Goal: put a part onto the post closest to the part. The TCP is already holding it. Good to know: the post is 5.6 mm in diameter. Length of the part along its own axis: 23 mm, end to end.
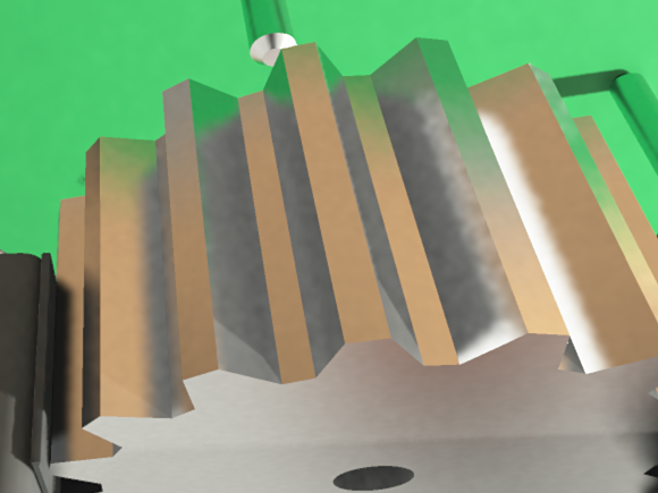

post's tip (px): (274, 57)
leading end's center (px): (318, 225)
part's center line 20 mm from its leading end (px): (363, 435)
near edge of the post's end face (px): (273, 48)
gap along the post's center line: 2.6 cm
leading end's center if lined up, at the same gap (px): (312, 239)
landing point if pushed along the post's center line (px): (279, 42)
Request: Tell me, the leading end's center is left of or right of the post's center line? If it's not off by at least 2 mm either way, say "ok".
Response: ok
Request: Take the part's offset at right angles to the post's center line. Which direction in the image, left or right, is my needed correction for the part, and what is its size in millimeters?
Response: Left, 1 mm
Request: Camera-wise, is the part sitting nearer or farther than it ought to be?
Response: nearer
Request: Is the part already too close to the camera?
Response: Yes
